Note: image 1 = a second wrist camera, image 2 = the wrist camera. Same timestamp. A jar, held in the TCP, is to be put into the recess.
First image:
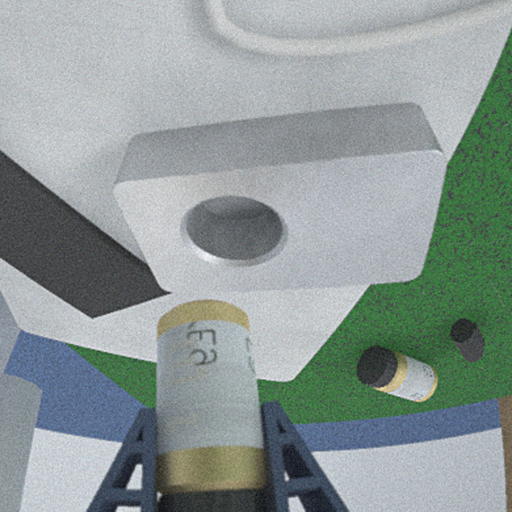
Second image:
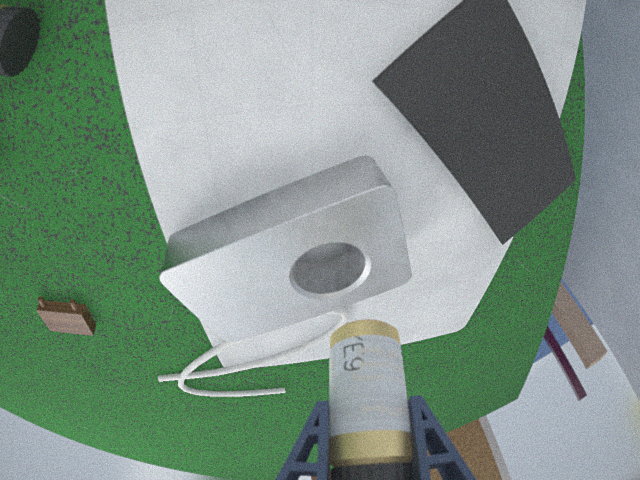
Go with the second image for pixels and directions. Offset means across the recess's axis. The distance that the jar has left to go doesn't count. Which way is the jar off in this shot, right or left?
It's off to the right.
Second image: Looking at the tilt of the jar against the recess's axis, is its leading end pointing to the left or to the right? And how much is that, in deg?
11.4° right
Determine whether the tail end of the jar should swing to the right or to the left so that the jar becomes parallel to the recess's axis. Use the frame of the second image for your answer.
right
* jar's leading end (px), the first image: (202, 320)
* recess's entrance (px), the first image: (233, 234)
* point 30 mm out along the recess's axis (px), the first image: (226, 306)
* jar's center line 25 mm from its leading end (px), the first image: (207, 395)
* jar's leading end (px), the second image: (364, 334)
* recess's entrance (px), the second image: (330, 273)
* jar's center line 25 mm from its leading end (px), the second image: (367, 391)
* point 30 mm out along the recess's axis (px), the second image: (344, 324)
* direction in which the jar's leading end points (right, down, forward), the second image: [0.02, -0.69, 0.73]
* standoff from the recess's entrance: 36.3 mm
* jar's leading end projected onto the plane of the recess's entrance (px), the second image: (344, 271)
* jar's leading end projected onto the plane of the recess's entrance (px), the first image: (215, 232)
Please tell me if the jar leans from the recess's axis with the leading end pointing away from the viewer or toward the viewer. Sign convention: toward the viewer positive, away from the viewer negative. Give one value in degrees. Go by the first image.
-1.3
